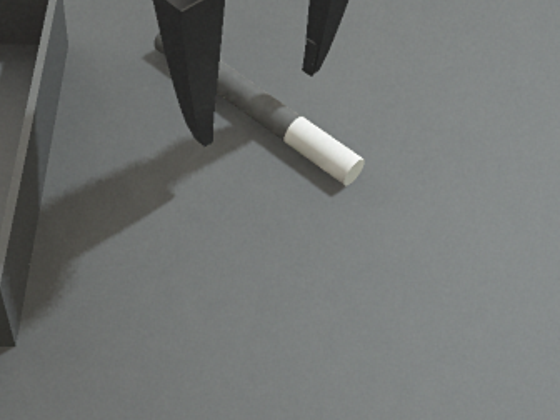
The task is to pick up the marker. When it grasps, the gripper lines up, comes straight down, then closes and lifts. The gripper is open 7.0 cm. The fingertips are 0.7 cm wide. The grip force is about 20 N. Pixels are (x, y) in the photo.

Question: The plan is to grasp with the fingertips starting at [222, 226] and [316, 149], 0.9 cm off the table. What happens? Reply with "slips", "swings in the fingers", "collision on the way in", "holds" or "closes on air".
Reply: collision on the way in
